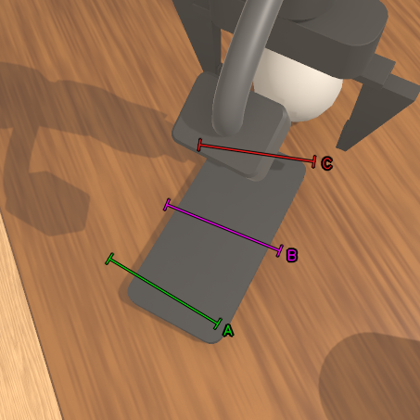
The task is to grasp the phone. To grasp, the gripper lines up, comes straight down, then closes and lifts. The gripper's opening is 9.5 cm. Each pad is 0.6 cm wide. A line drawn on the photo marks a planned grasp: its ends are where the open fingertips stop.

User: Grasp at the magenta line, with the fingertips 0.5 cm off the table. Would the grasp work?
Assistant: Yes
